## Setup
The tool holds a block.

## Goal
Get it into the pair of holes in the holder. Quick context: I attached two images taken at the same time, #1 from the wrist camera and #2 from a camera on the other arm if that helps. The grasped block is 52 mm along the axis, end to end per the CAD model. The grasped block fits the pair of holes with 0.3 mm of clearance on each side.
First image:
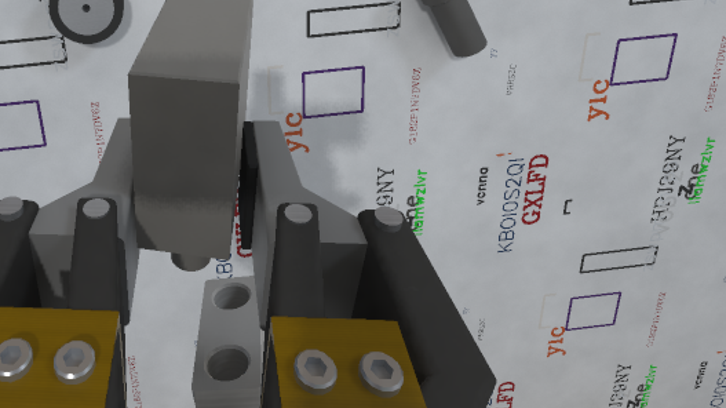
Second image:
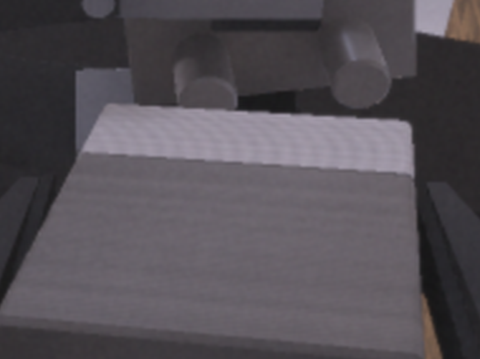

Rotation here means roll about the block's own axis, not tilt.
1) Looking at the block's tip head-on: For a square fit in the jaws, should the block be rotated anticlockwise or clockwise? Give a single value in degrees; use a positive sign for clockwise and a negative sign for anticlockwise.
+7
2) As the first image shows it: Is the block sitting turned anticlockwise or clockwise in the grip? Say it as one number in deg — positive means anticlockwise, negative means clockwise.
-7
